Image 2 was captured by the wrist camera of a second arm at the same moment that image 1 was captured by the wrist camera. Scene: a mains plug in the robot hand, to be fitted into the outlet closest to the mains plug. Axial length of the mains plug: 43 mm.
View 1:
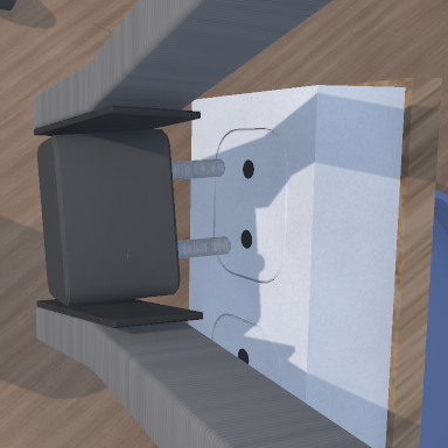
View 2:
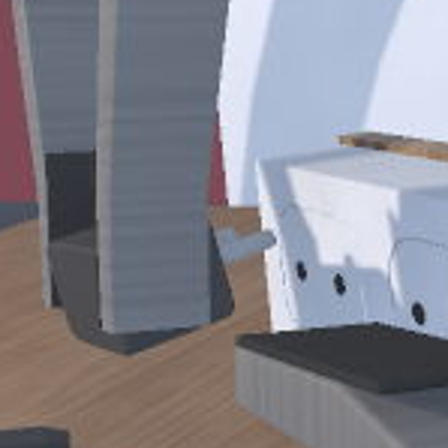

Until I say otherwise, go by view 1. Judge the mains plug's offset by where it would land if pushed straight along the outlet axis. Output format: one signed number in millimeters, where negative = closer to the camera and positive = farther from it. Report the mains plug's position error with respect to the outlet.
-13.0
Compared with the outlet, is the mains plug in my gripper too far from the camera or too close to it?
It's too close to the camera.
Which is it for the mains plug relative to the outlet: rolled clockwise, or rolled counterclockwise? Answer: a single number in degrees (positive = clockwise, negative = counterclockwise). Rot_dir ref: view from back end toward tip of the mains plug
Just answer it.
-6
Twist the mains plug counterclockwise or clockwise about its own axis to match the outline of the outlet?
Clockwise
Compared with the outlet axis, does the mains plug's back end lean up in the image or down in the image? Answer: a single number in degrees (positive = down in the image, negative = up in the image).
2
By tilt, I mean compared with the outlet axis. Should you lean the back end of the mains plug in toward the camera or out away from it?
toward
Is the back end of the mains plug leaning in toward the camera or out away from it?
away
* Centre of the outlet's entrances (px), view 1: [247, 204]
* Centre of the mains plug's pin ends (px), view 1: [224, 206]
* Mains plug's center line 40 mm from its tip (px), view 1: [64, 220]
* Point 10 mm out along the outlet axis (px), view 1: [215, 206]
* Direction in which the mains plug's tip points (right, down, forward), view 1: [0.98, -0.08, 0.19]
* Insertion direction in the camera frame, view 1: [0.94, -0.05, 0.33]
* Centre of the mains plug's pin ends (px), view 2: [253, 235]
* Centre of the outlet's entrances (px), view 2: [320, 277]
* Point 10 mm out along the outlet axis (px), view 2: [282, 286]
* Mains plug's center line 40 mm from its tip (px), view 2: [97, 293]
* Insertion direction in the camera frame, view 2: [0.89, -0.15, 0.44]
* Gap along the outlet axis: 15.6 mm
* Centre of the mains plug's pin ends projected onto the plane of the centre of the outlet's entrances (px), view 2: [312, 223]
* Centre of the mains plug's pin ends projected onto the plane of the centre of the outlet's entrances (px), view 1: [278, 203]
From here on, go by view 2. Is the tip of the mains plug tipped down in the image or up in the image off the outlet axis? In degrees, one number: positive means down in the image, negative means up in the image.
-8
